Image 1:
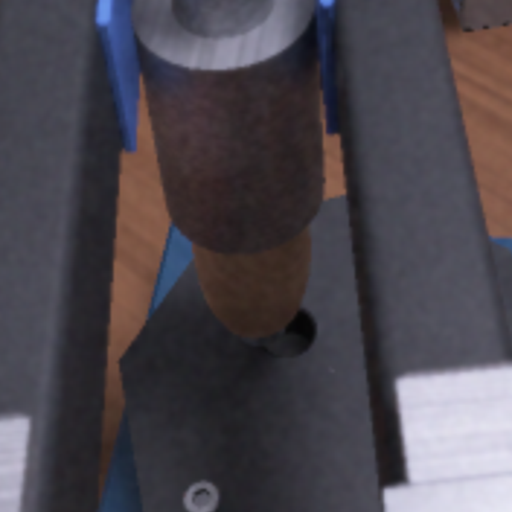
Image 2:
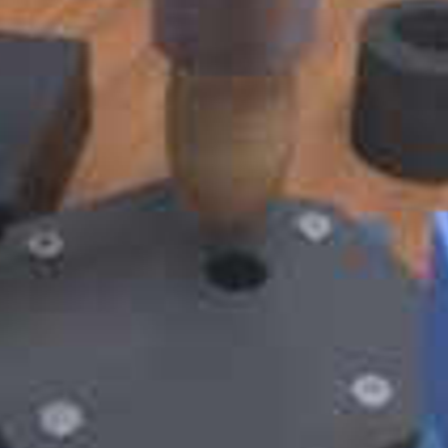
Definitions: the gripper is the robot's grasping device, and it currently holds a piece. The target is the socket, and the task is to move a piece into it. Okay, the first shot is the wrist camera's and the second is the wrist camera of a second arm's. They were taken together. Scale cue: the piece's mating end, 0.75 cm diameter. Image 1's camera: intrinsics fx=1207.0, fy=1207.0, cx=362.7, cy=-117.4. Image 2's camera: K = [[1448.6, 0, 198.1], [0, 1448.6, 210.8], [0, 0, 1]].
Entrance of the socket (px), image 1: [287, 330]
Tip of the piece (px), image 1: [261, 324]
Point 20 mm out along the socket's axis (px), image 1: [280, 250]
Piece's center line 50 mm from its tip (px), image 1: [234, 94]
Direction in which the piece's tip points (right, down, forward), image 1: [0.01, 0.78, 0.62]
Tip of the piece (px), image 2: [227, 239]
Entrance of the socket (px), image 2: [237, 271]
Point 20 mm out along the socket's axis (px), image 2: [242, 150]
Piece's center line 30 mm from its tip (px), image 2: [233, 49]
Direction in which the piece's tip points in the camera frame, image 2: [-0.01, 0.81, 0.59]
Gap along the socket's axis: 3 mm
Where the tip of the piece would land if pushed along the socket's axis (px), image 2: [226, 256]
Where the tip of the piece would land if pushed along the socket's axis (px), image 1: [262, 334]
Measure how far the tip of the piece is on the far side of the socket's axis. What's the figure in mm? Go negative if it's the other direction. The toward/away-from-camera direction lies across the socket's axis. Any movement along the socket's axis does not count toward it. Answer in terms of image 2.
+3
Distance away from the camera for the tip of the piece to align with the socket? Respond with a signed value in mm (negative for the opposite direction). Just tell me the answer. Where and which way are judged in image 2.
-3
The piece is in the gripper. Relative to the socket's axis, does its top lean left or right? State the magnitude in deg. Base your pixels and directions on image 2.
0.0°
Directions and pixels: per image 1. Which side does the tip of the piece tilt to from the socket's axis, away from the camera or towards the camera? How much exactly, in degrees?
0.0°
